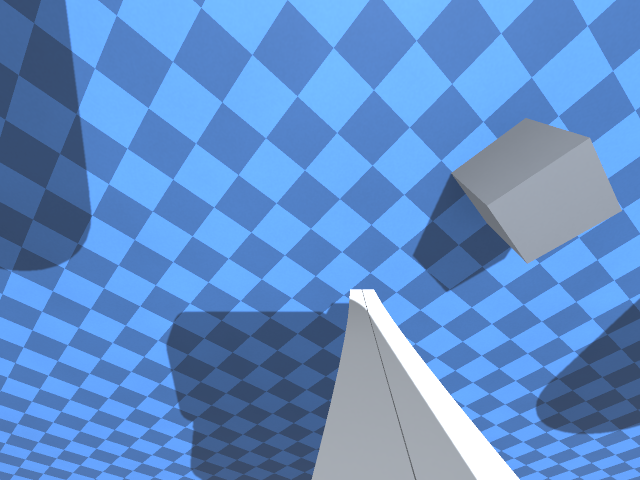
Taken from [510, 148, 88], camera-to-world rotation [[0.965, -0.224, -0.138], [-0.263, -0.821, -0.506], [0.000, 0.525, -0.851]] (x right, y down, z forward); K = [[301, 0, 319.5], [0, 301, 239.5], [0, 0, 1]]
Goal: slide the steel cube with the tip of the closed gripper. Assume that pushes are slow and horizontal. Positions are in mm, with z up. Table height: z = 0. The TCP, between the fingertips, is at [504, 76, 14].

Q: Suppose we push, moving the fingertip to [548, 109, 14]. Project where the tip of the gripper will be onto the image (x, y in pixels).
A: [500, 180]

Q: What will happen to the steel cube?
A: It slides, and turns clockwise by about 40° (seen from above).
